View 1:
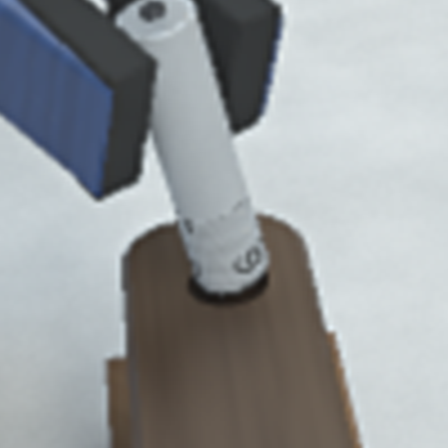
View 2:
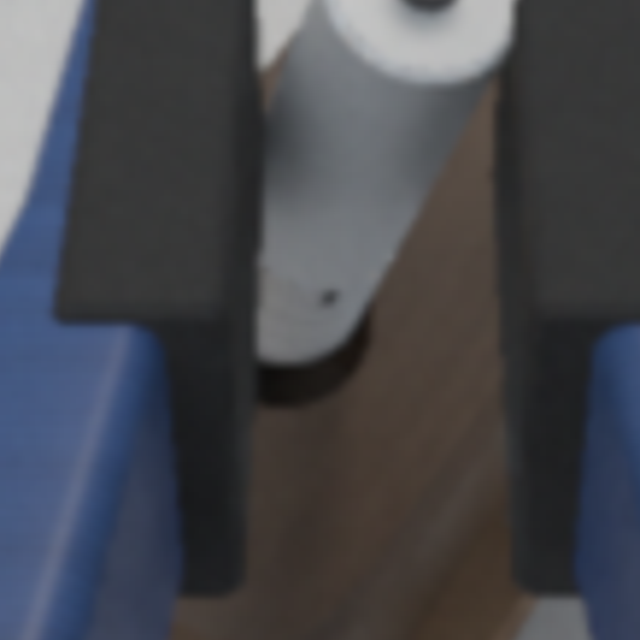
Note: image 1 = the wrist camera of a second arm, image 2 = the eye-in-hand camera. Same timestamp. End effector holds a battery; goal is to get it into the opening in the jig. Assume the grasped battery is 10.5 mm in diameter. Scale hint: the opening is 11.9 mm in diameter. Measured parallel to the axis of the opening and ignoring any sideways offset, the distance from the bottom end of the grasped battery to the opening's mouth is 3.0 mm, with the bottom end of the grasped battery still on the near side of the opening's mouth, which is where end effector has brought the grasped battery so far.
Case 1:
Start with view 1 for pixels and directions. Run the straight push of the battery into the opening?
No. Tilt the battery's rear end 9° right and 7° farther from the camera, pivoting on its tip. Move the battery 0.8 mm left and 1.1 mm farther from the camera. Then slide it straight in.

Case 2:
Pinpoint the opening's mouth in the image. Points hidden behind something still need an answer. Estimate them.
(228, 283)

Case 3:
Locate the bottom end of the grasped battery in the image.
(232, 269)

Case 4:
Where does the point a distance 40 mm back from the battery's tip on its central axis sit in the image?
(161, 40)

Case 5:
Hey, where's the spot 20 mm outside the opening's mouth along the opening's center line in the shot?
(216, 162)

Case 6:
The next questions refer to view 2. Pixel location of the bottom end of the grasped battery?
(284, 284)

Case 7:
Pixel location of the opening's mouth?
(285, 319)

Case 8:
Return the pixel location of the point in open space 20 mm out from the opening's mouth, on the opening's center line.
(273, 204)

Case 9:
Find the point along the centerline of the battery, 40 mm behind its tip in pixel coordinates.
(409, 18)

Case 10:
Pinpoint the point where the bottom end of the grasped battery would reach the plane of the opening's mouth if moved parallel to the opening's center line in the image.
(286, 300)

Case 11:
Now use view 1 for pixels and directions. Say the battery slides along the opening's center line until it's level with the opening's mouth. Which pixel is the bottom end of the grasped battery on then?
(234, 286)

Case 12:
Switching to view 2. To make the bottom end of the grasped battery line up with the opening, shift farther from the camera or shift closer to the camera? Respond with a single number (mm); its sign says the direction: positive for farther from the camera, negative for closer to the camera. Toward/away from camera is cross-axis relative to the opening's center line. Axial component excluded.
-1.3
